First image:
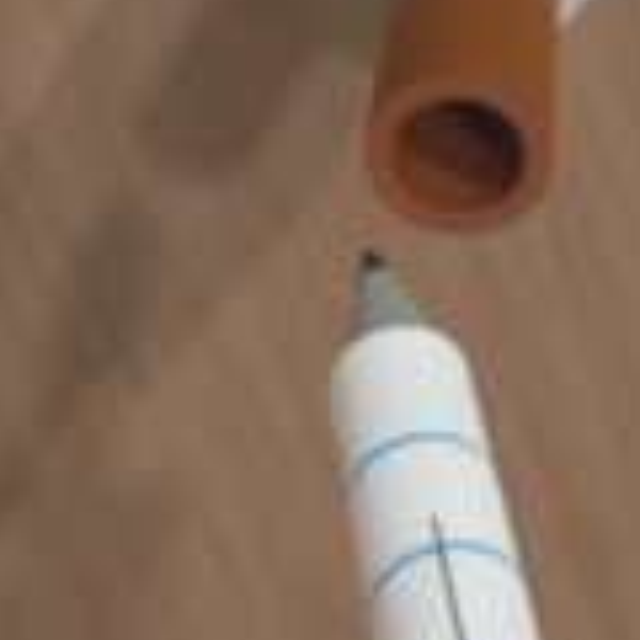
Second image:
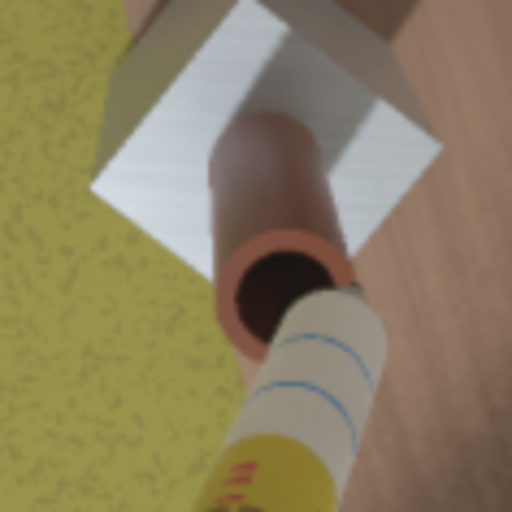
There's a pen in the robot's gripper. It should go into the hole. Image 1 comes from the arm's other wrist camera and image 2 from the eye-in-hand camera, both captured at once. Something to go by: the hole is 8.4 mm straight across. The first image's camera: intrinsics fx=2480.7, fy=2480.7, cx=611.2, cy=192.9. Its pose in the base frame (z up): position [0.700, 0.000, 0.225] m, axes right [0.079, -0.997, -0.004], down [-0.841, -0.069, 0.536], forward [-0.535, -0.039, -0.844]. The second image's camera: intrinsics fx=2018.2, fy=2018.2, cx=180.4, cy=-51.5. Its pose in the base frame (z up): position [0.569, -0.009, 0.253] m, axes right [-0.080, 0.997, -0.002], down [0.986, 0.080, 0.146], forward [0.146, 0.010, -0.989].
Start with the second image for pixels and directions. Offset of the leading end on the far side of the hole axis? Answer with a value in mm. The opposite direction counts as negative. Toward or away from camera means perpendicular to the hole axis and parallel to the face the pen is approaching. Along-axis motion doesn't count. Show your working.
The second image: leading end at (355, 286), hole at (286, 299)
The first image: leading end at (370, 254), hole at (458, 156)
Let g be the gap along the axis, d the offset away from the second image's camera, and s the offset to the right in the second image
s ≈ 5.6 mm
In the second image it looks -0.2 mm out along the axis: 0.32 g + 0.95 d - 0.05 s = -0.2
In the first image it looks 6.4 mm out along the axis: 0.53 g - 0.8 d + 0.28 s = 6.4
Solving: g = 6.1 mm, d = -2.0 mm
Answer: -2.0
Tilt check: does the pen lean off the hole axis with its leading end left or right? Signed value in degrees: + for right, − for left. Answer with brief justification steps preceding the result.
Leading end at (355, 286)
30 mm back along its center line: (297, 431)
If it were straight, that would be at (395, 435)
The difference has a component of 95.3 px left
At about 15.86 px/mm, that's 95.3 / 15.86 = 6.0 mm
Its back end leans asin(6.0 / 30) = 12° that way, so its leading end points right
Answer: +12
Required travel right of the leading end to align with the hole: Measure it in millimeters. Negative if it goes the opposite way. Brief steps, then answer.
Leading end at (355, 286), hole at (286, 299)
Gap along the axis ≈ 6.2 mm
Pushed straight in, it lands at (349, 262)
Its miss has a component of 68.9 px right
Scale that way ≈ 12.38 px/mm
Offset = 68.9 / 12.38 = 5.6 mm
Answer: -5.6
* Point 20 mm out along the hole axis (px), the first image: (437, 348)
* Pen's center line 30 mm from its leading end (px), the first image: (442, 582)
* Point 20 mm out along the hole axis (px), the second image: (300, 388)
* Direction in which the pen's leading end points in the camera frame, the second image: [0.21, -0.14, 0.97]
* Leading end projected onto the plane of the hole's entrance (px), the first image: (378, 198)
